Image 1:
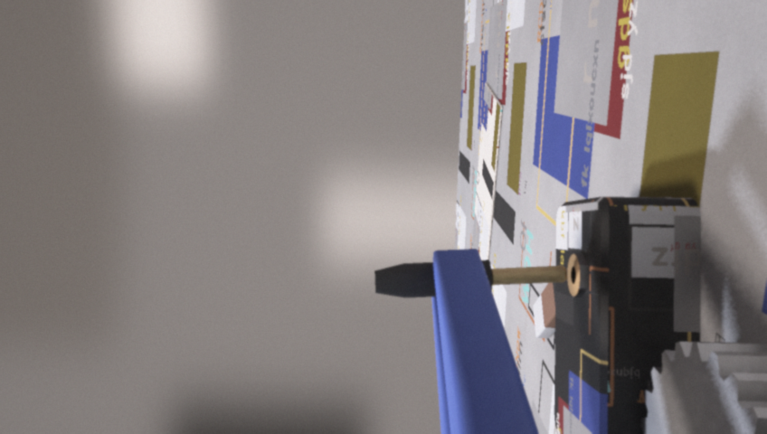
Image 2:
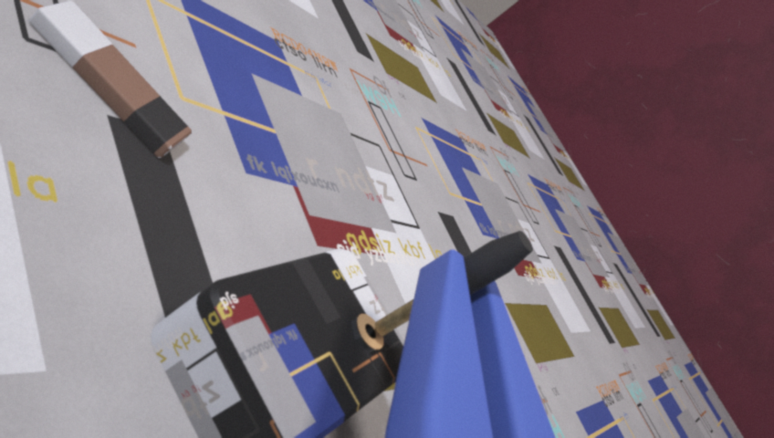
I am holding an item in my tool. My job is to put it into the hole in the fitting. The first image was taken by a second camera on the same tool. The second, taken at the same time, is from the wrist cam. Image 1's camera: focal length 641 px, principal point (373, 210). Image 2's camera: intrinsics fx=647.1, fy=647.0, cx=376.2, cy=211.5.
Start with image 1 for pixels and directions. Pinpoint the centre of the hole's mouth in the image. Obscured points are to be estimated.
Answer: (573, 275)
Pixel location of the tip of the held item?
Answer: (565, 273)
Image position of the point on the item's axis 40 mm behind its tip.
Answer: (396, 280)
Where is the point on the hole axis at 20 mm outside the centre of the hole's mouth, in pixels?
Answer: (489, 273)
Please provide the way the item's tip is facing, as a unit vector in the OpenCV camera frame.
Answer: [1.00, -0.04, -0.01]
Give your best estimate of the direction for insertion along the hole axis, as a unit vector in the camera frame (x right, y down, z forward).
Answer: [1.00, 0.02, -0.02]
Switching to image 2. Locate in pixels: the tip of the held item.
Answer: (378, 329)
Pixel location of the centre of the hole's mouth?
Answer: (370, 331)
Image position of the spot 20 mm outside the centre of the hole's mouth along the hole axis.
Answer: (432, 293)
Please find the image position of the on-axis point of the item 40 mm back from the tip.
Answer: (507, 252)
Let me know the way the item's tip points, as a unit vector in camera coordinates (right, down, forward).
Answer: [-0.72, 0.52, 0.46]
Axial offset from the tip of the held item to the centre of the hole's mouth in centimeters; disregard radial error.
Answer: 0.21 cm
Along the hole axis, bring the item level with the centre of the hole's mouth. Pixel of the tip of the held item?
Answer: (372, 333)
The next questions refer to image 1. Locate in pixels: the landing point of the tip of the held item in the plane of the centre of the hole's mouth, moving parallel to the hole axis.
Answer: (574, 273)
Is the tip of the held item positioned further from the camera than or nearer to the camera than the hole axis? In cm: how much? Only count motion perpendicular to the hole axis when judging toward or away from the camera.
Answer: nearer, 0.06 cm
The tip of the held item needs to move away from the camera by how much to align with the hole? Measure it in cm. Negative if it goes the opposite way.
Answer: 0.06
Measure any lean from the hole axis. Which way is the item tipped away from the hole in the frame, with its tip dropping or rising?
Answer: rising
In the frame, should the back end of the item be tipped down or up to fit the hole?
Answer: up
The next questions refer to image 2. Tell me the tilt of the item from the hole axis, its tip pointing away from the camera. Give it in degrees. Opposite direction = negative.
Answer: 3.7
